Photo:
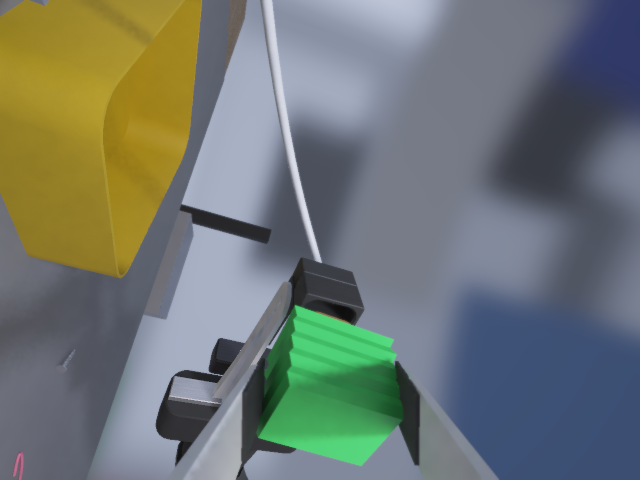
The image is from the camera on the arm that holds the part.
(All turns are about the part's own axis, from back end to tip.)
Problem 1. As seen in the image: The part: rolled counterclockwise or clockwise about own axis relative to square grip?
Clockwise
